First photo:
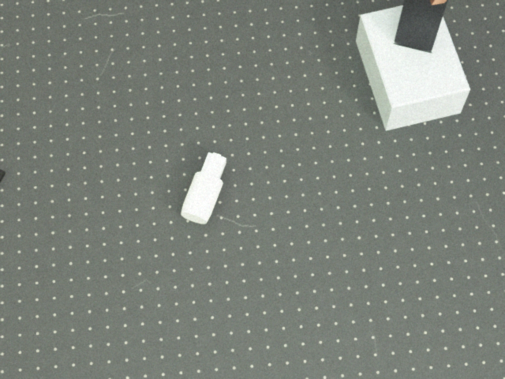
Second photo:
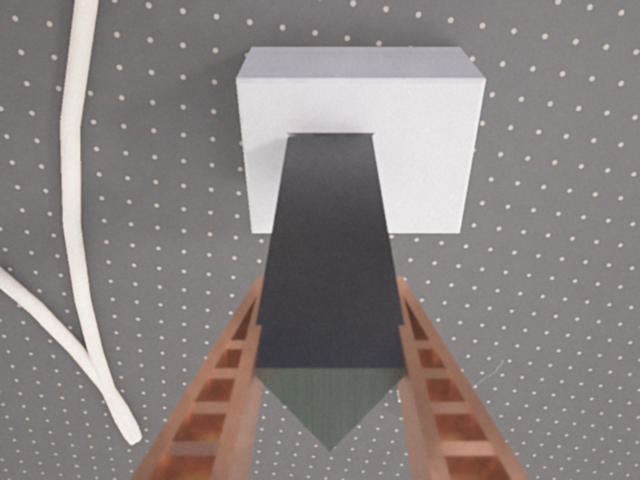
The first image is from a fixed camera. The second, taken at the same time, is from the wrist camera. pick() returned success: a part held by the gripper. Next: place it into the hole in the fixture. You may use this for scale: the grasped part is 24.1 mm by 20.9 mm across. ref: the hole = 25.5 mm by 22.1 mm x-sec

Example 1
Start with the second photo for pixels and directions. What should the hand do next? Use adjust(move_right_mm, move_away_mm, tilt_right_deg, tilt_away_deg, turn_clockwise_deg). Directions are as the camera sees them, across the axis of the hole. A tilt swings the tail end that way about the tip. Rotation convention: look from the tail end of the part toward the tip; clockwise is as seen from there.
adjust(0.2, 0.0, 0, 0, 0)
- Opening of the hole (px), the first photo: (414, 38)
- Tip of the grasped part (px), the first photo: (415, 37)
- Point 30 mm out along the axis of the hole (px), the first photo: (421, 13)
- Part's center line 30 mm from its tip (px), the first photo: (422, 11)
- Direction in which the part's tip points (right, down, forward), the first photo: [0.01, 0.37, 0.93]
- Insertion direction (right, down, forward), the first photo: [0.01, 0.37, 0.93]
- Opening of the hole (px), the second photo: (330, 156)
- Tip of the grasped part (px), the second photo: (330, 159)
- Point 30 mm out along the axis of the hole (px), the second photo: (330, 208)
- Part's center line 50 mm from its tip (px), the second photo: (330, 262)
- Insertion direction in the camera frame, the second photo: [0.00, -0.57, 0.82]
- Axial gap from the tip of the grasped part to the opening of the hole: 2.0 mm
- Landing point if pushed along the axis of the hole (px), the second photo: (330, 156)
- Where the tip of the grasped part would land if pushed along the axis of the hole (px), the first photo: (414, 38)

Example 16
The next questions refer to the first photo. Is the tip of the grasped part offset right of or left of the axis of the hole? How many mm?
Left, 0.1 mm
